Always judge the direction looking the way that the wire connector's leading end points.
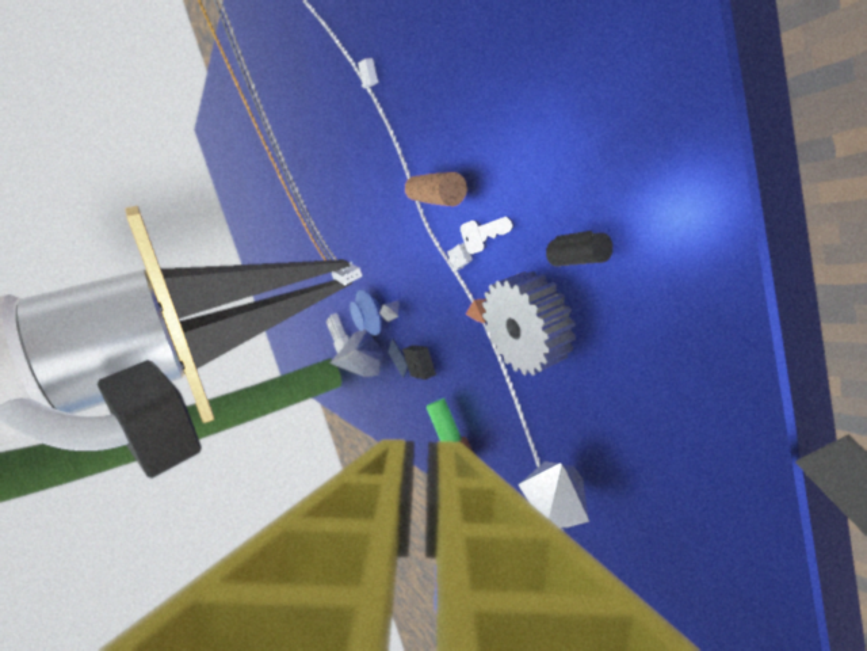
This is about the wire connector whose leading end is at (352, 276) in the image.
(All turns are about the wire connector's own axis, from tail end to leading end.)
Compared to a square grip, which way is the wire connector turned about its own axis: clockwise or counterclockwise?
clockwise
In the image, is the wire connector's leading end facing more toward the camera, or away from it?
toward
